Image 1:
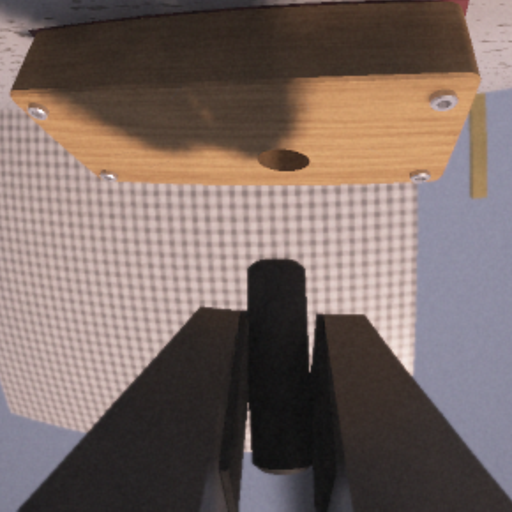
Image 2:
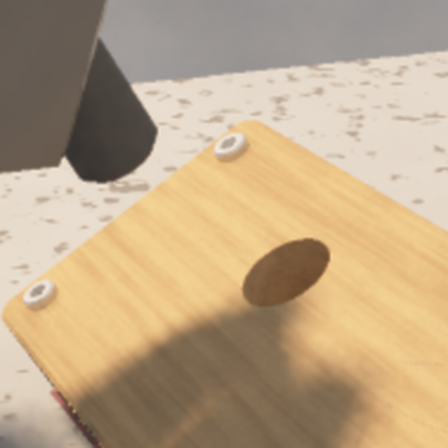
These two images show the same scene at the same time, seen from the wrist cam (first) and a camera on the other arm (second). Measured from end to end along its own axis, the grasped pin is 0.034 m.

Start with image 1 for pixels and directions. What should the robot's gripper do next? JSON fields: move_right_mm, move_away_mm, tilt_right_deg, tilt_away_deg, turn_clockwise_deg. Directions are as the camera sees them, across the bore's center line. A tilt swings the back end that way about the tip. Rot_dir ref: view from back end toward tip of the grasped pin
{"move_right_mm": 0.3, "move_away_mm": 7.8, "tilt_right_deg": -4, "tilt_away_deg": 0, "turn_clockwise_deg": 0}
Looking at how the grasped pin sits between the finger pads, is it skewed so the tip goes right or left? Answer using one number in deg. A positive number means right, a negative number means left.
-3.7
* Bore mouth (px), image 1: (283, 160)
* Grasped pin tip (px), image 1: (276, 262)
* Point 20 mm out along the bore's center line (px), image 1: (278, 261)
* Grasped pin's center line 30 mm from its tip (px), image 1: (282, 446)
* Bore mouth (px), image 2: (285, 272)
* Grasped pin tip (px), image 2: (123, 161)
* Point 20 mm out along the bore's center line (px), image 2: (197, 130)
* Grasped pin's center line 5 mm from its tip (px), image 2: (98, 122)
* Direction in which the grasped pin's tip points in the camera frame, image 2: [0.53, 0.74, 0.42]
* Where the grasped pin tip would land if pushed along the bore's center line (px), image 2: (224, 313)
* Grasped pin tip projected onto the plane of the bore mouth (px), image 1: (282, 142)
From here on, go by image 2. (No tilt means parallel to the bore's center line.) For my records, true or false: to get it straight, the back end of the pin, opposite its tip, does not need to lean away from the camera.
True
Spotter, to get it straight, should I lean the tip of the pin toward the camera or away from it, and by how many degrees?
Away from the camera, 3.7°
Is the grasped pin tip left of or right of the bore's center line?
Left
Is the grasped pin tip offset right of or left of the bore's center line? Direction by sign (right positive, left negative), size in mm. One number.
-7.8
